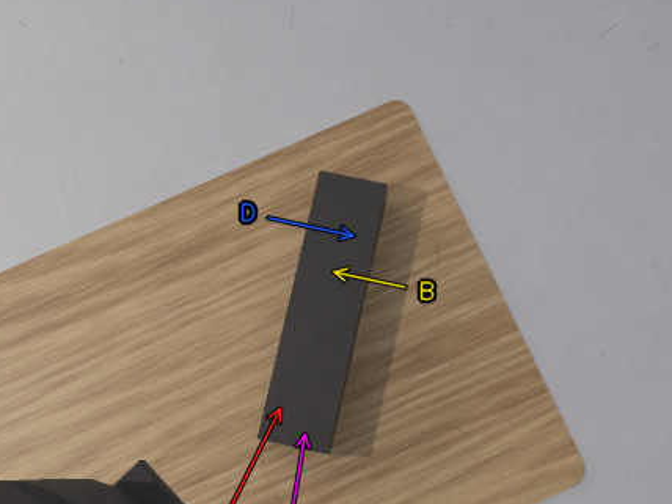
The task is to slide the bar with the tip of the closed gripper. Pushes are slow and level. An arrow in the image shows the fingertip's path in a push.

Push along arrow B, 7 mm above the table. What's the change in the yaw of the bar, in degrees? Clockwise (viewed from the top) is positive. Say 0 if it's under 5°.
-25
